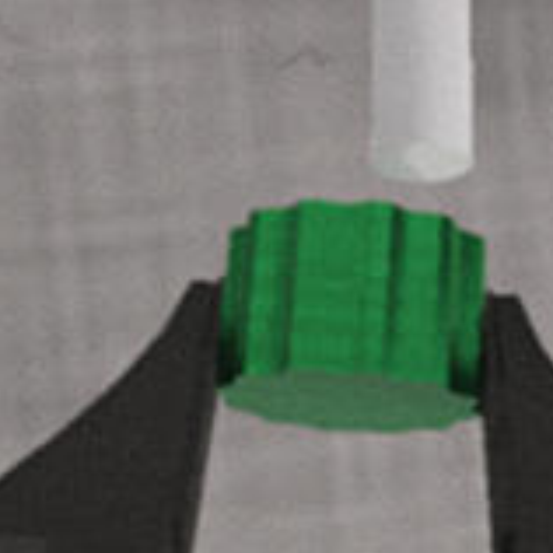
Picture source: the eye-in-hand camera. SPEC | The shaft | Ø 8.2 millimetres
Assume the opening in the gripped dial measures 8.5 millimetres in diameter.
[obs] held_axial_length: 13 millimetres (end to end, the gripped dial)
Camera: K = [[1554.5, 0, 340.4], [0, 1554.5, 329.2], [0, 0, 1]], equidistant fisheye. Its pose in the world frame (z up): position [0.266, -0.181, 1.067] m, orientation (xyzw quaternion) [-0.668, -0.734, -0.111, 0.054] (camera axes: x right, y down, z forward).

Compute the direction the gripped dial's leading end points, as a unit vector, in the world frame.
[-0.94, 0.05, -0.34]

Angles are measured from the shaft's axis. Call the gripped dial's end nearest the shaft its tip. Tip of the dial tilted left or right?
Right

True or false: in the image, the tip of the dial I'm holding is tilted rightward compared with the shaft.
True

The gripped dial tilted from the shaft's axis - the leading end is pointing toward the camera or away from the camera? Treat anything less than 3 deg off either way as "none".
none

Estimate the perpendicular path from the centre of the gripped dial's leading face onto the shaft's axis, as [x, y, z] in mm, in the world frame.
[-0.4, 5.0, 0.9]

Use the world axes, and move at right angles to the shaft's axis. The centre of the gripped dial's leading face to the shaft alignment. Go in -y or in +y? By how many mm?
+y, 5 mm

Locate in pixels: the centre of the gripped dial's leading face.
(358, 245)

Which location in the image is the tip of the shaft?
(421, 163)

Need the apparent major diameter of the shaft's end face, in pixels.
100 px

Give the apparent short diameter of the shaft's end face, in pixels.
38 px

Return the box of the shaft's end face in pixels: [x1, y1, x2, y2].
[371, 143, 471, 181]

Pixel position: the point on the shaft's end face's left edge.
(371, 162)

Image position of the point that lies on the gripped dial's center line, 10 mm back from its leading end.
(350, 365)

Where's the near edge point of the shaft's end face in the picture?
(422, 143)

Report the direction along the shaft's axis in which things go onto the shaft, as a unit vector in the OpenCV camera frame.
[0.01, -0.96, 0.28]

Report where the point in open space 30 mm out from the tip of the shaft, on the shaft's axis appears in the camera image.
(421, 526)

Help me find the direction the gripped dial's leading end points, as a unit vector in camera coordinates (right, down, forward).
[0.07, -0.96, 0.28]

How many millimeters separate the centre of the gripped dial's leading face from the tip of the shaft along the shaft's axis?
7 mm

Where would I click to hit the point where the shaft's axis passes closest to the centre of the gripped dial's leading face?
(421, 247)

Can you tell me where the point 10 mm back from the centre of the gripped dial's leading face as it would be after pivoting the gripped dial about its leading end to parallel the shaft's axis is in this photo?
(357, 365)

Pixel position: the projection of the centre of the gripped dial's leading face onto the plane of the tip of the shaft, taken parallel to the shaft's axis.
(359, 160)
